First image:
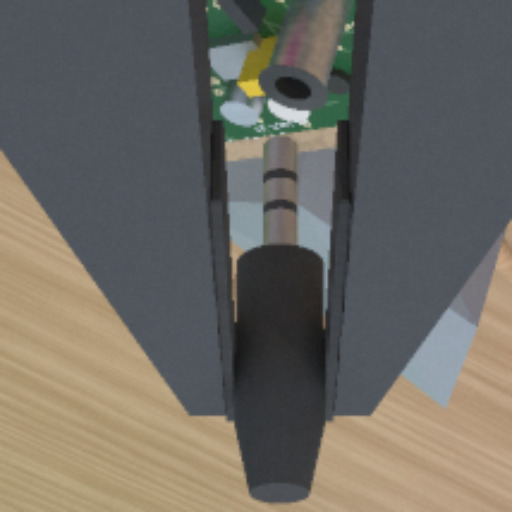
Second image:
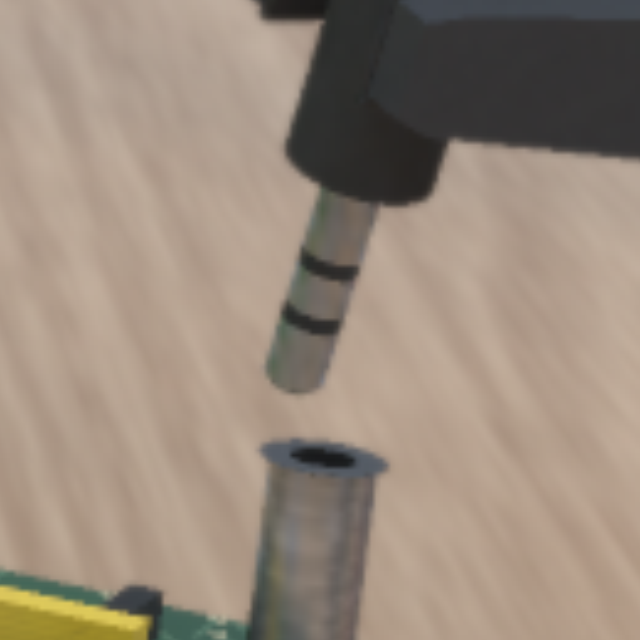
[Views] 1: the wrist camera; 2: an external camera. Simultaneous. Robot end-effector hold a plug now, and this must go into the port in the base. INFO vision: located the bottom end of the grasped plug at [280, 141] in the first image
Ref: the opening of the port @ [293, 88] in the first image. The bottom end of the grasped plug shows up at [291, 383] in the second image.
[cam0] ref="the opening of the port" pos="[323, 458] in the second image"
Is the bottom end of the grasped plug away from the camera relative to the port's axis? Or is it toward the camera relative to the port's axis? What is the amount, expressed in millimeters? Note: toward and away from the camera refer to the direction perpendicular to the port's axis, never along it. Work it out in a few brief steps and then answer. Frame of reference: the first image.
The first image: tip at [280, 141], port at [293, 88]
The second image: tip at [291, 383], port at [323, 458]
Let g be the gap along the axis, d the offset away from the first image's camera, and s the offset to the right in the first image
s ≈ 0.5 mm
In the first image it looks 5.5 mm out along the axis: 0.84 g + 0.55 d = 5.5
In the second image it looks -2.3 mm across the axis (right is positive): -0.86 d + 0.51 s = -2.3
Solving: g = 4.6 mm, d = 3.0 mm
Answer: Away, 3.0 mm
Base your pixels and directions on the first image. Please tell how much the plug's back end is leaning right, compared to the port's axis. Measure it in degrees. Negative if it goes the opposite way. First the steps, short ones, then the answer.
Tip at [280, 141]
30 mm back along its center line: [279, 416]
If it were straight, that would be at [194, 404]
The difference has a component of 84.9 px right
At about 10.63 px/mm, that's 84.9 / 10.63 = 8.0 mm
Its back end leans asin(8.0 / 30) = 15° that way, so its tip points left
Answer: +15
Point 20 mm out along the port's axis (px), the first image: [237, 256]
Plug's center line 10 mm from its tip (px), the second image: [339, 230]
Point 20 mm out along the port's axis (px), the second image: [365, 116]
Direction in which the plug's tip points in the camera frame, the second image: [-0.23, 0.89, 0.40]
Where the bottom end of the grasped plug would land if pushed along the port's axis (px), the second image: [281, 462]
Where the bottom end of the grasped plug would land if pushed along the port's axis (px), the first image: [292, 104]
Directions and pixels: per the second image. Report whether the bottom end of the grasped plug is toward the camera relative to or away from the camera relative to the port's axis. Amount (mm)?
Toward, 1.9 mm
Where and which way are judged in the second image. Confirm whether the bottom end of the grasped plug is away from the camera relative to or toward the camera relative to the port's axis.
Toward
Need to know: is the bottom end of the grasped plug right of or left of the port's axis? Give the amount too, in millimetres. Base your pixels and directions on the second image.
Left, 2.3 mm
